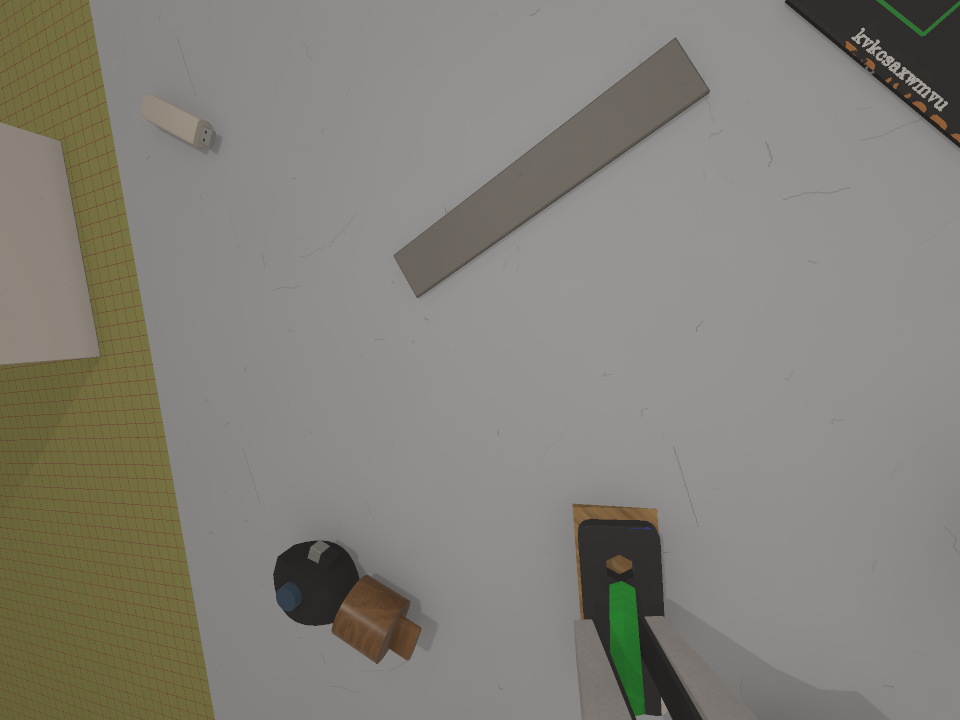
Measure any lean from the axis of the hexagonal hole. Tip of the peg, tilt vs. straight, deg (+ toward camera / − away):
10°
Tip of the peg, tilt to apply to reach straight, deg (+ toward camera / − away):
-10°
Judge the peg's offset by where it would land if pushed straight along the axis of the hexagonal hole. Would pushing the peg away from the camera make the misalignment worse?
Yes
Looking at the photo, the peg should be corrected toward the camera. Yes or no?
Yes
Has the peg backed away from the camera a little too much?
Yes
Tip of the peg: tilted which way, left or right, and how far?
7° to the right
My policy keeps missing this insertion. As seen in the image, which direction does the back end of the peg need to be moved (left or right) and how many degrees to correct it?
Right, 7 degrees
